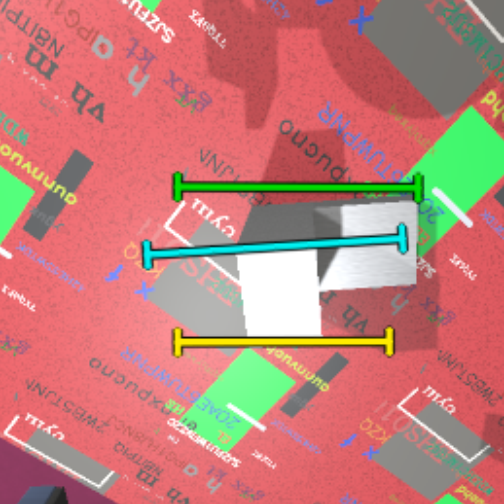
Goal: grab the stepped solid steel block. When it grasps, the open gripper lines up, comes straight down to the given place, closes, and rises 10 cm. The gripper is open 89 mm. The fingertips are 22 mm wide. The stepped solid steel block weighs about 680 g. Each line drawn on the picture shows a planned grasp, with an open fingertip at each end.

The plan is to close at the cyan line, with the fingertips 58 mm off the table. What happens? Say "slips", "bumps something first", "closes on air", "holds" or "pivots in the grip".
holds
